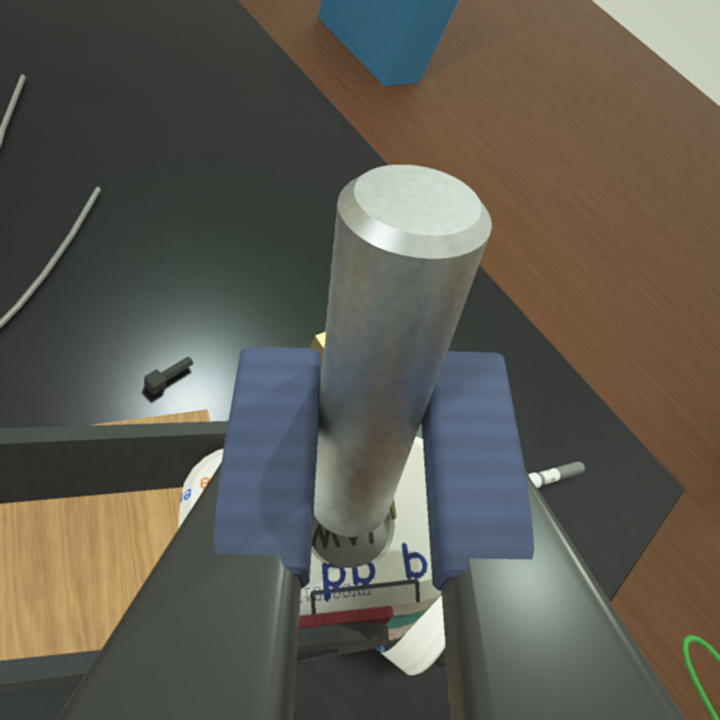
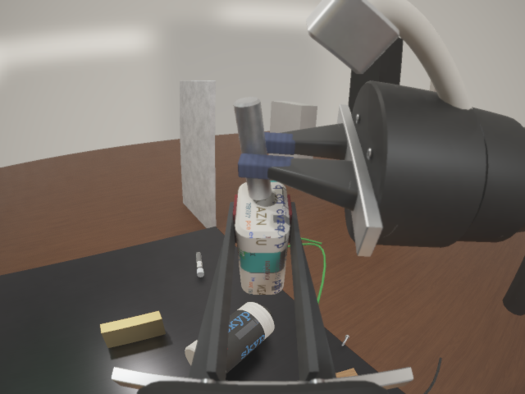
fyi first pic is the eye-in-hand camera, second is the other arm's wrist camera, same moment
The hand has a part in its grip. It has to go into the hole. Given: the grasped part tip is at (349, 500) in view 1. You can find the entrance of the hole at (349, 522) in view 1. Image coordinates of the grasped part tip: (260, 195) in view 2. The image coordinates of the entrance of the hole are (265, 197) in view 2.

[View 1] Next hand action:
Tilt the part's tail end 5° to the left and 7° toward the viewer, pivoting on its tip. Move the part 3 mm toward the viewer. Then push it straight in.
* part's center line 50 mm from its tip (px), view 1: (409, 233)
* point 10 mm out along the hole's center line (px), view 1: (350, 501)
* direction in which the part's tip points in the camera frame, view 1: [-0.11, 0.66, 0.74]
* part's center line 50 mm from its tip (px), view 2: (247, 107)
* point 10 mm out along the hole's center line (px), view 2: (266, 183)
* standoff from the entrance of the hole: 2 mm
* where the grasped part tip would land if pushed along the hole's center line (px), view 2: (260, 197)
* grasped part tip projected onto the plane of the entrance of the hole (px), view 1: (349, 503)
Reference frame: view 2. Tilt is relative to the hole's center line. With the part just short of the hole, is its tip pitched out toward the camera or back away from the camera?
Out toward the camera
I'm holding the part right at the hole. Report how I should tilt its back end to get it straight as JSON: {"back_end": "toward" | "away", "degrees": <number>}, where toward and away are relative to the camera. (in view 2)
{"back_end": "toward", "degrees": 6}
